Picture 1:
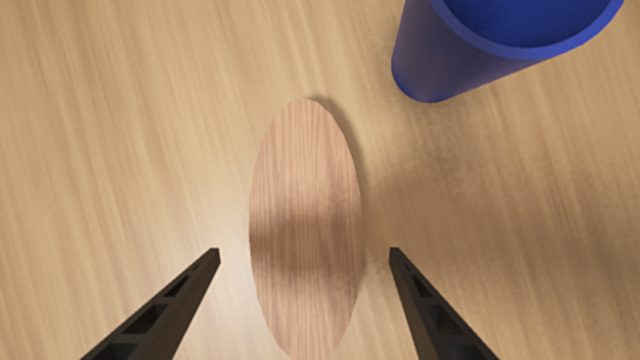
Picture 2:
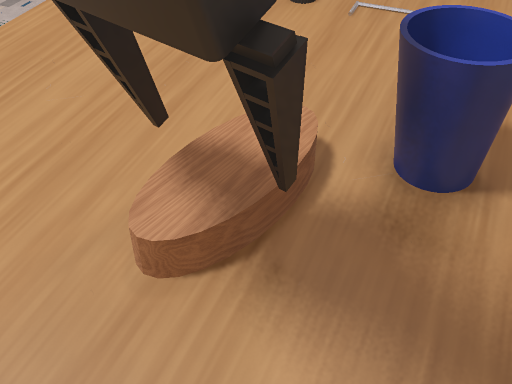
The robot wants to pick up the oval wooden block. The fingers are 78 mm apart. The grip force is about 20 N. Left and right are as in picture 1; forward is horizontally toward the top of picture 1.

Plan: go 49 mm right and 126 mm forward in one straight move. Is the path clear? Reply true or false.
false
